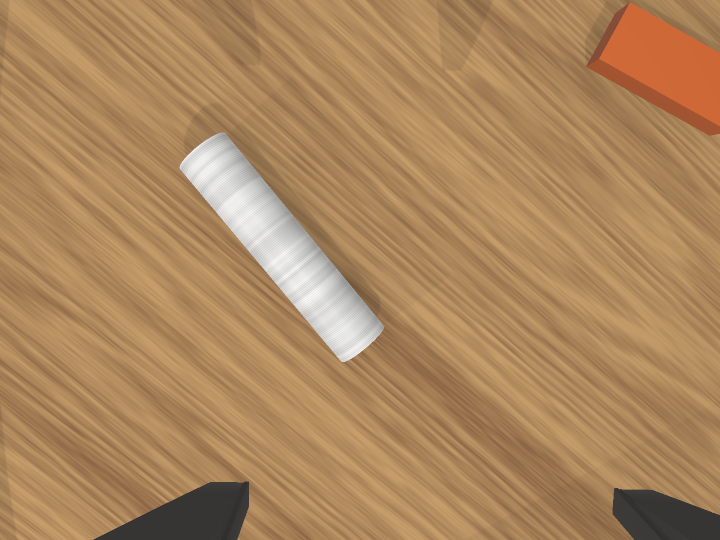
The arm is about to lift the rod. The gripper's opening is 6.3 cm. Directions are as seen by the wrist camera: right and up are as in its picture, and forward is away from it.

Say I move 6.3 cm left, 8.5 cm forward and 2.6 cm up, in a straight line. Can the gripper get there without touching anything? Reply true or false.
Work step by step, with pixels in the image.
Path of the gripper's tip: [431, 497] to [200, 311]
Height above the table: 12.9 cm to 4.1 cm
Nothing is in the way.
Answer: true
